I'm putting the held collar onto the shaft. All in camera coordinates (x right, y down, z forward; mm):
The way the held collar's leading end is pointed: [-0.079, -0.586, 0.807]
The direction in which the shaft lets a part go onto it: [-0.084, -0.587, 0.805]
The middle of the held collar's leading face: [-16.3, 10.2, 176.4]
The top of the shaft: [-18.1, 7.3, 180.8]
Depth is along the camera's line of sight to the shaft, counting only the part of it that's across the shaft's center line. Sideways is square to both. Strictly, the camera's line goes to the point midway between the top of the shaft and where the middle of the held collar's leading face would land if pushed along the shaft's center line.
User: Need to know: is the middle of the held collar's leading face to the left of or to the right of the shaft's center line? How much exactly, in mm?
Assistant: 1.3 mm right
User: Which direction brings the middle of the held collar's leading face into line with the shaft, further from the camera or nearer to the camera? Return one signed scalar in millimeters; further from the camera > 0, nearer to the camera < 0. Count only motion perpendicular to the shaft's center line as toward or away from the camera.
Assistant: 0.3
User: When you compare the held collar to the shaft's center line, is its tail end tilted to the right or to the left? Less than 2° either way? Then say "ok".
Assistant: ok
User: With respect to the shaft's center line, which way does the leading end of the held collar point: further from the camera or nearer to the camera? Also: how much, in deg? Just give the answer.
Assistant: 0°
